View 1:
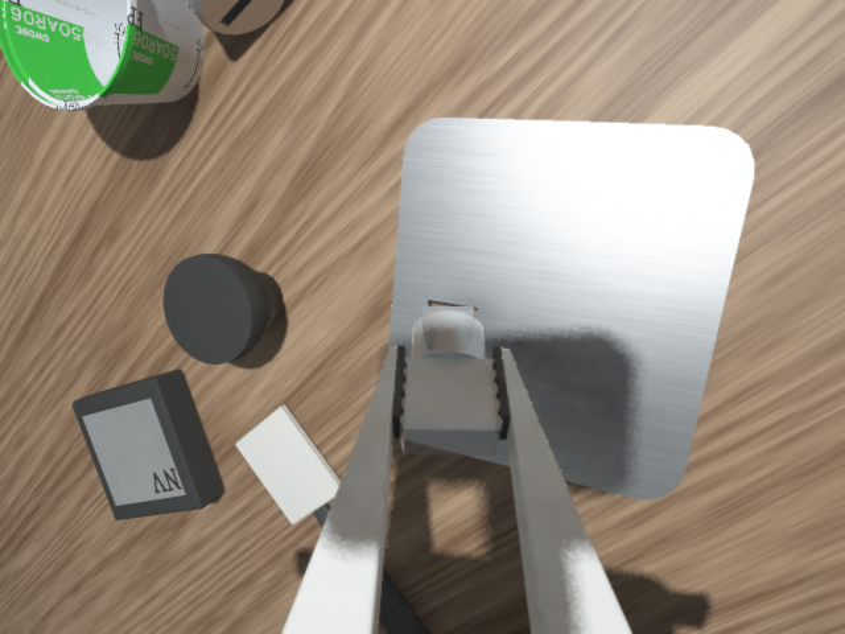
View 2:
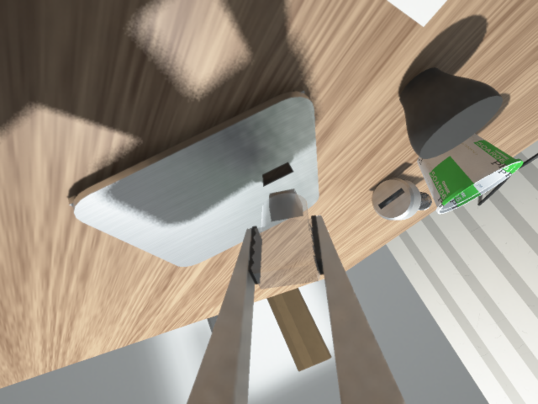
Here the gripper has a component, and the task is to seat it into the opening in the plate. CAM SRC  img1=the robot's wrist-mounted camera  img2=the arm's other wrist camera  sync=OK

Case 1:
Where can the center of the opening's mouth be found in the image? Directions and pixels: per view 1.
(450, 320)
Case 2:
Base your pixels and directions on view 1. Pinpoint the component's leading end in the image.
(447, 318)
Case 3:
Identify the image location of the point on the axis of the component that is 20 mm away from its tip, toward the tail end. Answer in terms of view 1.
(448, 368)
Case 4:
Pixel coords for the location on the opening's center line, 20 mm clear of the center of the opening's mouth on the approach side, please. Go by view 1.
(429, 334)
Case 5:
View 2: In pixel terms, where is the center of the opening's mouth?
(277, 173)
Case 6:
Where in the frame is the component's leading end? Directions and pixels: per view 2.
(284, 198)
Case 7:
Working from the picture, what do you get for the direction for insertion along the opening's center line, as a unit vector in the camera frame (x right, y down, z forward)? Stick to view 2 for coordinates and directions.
[-0.41, -0.81, 0.41]
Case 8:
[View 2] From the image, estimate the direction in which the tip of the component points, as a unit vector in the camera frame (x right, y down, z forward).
[0.02, -0.65, 0.76]
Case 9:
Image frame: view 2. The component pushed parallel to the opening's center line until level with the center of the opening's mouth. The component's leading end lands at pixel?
(274, 179)
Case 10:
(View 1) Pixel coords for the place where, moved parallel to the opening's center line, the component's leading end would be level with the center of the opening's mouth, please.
(458, 311)
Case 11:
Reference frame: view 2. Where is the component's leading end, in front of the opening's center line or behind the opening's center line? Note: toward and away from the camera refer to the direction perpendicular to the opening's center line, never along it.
Behind
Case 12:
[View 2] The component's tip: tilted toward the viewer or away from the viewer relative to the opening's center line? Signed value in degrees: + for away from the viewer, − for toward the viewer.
+29.9
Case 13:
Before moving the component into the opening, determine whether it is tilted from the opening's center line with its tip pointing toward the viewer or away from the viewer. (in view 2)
Away
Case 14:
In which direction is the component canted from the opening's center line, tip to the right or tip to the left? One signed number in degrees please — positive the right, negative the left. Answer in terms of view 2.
+16.4
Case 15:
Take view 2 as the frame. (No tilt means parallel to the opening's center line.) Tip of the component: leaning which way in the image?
Right
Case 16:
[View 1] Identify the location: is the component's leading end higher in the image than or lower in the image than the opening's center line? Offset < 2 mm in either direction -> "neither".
Higher
